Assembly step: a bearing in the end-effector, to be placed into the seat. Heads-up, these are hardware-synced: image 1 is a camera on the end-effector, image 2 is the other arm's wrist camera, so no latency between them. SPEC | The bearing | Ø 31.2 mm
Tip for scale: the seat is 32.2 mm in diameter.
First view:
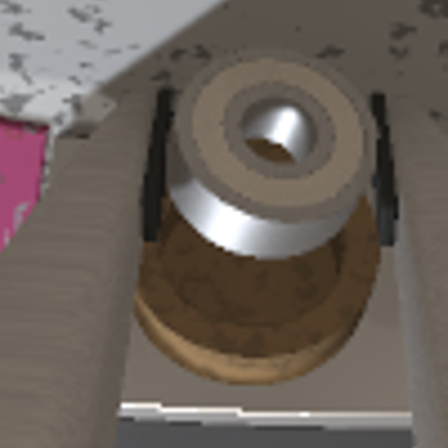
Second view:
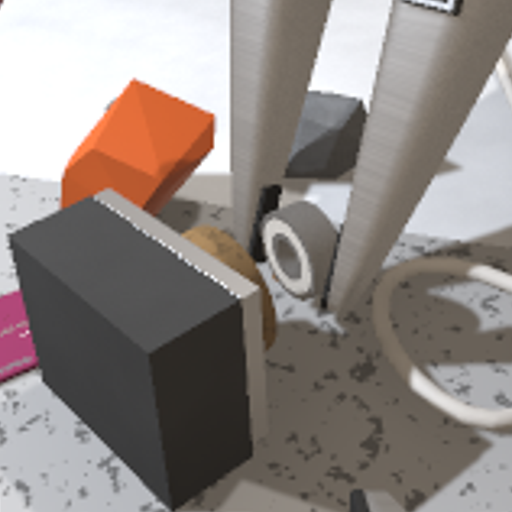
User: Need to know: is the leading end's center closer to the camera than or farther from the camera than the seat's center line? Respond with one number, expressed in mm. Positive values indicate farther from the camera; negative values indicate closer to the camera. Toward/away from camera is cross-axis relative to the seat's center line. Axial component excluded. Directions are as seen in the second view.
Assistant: 0.1

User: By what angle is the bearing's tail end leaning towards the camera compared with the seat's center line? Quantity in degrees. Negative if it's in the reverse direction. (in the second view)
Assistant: 6

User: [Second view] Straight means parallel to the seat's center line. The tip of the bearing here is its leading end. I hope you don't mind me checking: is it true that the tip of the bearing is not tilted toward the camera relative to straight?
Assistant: Yes

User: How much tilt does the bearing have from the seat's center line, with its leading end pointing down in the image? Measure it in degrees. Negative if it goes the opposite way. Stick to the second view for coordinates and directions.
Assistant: -6
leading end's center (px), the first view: (262, 169)
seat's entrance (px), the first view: (252, 240)
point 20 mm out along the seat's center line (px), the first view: (260, 185)
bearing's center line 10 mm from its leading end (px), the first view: (276, 137)
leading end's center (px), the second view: (286, 256)
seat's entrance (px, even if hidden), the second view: (228, 289)
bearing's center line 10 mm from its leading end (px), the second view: (311, 245)
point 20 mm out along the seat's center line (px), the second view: (275, 263)
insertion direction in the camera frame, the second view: [-0.79, 0.41, -0.46]
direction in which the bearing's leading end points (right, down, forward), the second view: [-0.87, 0.35, -0.35]
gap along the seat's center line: 25.0 mm
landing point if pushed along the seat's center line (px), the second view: (228, 290)
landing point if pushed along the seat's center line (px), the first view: (252, 239)
